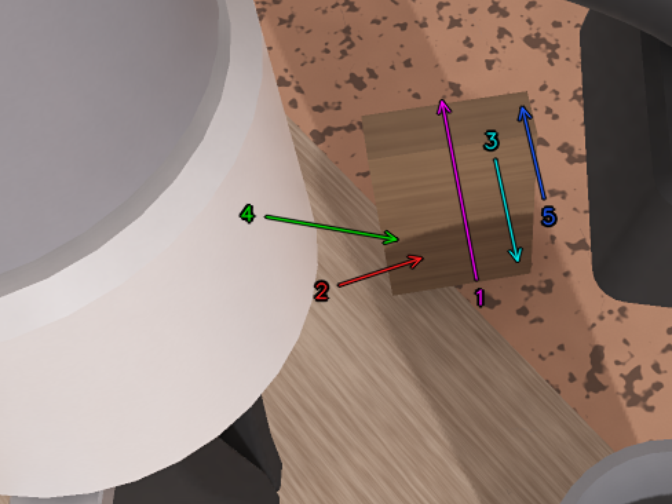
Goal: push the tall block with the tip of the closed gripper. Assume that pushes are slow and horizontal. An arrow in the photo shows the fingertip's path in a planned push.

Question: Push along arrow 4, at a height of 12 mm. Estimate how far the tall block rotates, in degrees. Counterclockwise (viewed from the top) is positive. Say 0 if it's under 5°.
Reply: 0
